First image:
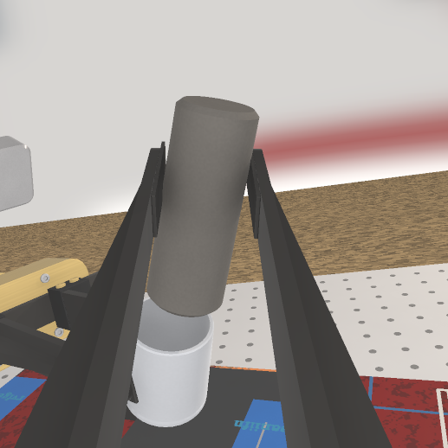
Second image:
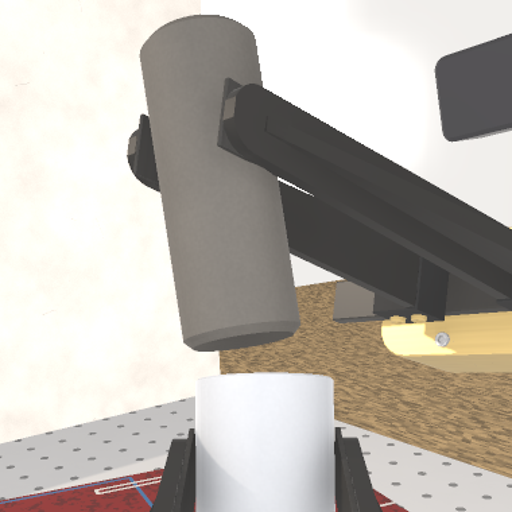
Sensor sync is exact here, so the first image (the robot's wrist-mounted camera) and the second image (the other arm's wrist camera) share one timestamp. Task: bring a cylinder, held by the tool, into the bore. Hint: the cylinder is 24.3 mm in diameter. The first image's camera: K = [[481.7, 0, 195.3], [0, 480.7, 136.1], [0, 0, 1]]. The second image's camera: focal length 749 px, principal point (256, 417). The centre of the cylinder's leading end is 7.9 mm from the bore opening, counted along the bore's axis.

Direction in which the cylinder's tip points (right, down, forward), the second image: [0.15, 0.99, -0.03]
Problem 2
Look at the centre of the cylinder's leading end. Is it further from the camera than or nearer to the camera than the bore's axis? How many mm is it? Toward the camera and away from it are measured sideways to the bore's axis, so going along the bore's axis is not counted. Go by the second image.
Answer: 1.2 mm further
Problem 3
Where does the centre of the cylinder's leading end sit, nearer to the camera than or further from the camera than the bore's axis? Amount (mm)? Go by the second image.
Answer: 1.2 mm further
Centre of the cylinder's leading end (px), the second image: (243, 341)
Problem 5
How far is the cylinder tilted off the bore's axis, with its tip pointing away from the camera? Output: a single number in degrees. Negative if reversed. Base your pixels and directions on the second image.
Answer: +1
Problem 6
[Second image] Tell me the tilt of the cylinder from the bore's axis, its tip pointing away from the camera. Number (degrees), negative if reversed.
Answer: +1
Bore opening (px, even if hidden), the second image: (264, 379)
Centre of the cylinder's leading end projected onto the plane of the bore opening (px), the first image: (182, 317)
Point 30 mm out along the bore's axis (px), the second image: (262, 233)
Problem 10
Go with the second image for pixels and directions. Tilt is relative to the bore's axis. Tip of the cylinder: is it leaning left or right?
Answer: Right.
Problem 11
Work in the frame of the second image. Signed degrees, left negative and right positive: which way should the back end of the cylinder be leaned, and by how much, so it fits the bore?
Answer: +8°
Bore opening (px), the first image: (170, 321)
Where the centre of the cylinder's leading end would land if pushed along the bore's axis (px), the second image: (243, 380)
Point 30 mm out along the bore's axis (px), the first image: (176, 239)
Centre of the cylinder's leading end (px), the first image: (184, 297)
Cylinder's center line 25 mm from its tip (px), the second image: (224, 221)
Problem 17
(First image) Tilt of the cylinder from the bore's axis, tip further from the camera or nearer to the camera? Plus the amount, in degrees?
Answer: 7° nearer
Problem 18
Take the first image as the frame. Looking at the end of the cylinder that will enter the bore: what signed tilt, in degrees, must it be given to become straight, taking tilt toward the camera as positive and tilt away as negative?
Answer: -7°
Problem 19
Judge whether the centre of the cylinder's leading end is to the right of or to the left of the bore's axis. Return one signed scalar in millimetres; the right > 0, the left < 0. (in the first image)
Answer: +3.8
